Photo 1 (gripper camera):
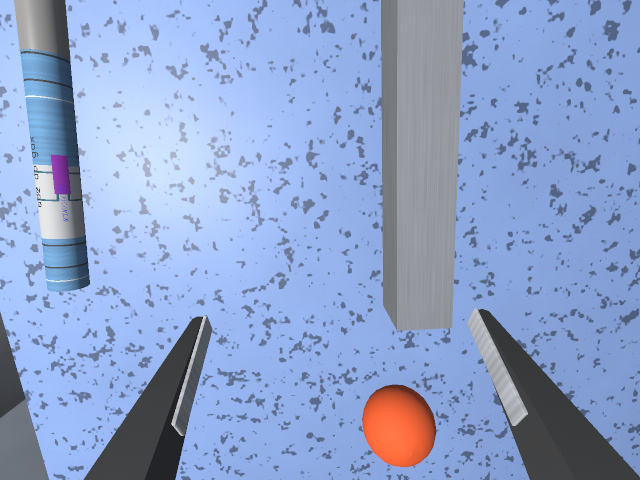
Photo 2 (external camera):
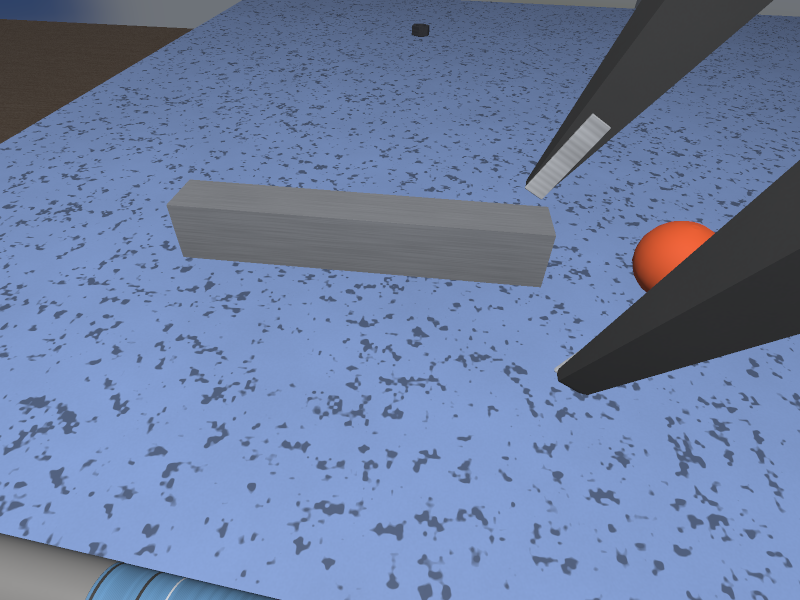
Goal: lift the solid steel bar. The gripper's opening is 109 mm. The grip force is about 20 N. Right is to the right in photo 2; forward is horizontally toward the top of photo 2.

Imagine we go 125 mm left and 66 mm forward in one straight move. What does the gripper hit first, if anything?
Nothing
